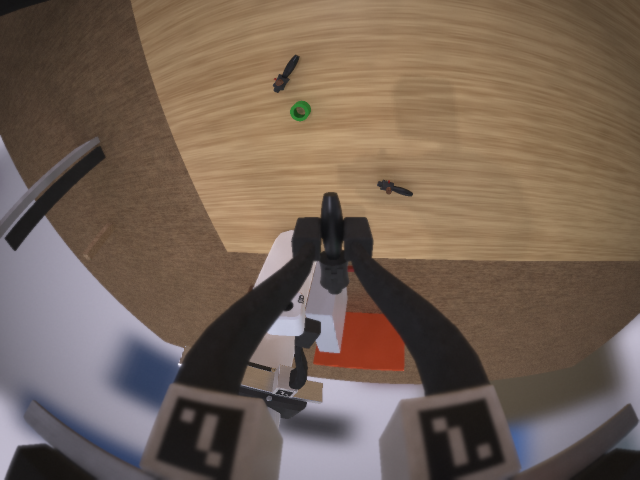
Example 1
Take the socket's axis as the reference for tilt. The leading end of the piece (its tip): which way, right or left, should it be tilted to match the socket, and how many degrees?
Left, 3°

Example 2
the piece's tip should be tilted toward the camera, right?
no

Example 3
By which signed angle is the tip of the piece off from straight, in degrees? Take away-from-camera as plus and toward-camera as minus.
-6°

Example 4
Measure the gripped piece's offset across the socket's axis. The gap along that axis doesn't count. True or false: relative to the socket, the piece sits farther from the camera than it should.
False

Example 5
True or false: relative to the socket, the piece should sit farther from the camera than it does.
True

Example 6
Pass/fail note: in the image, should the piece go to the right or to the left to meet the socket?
To the left
